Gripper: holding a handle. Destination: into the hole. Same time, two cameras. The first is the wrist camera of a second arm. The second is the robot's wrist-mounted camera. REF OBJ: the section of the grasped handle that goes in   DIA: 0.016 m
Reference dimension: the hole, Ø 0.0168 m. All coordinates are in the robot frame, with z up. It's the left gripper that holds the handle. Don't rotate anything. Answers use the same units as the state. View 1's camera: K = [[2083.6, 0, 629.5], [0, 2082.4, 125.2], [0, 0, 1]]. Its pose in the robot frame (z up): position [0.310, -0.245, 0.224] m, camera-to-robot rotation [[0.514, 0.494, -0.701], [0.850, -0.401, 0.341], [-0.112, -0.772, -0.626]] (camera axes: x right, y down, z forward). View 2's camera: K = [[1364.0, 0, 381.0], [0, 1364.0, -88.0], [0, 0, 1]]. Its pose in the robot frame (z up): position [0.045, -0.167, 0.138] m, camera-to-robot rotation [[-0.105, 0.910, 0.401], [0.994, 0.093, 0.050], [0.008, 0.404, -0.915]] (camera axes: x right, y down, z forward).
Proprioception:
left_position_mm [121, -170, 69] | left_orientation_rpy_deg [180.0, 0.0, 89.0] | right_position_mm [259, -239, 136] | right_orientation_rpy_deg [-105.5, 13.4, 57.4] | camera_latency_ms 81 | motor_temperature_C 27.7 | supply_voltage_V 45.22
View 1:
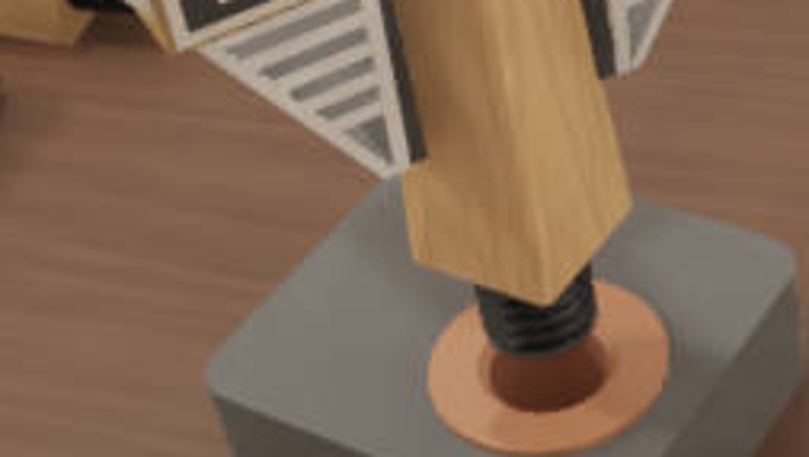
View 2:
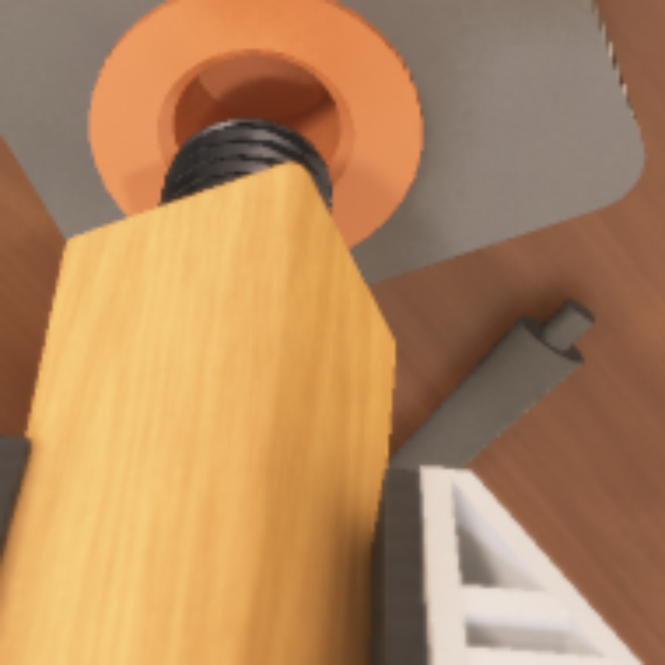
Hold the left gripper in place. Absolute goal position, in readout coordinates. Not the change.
[121, -170, 69]
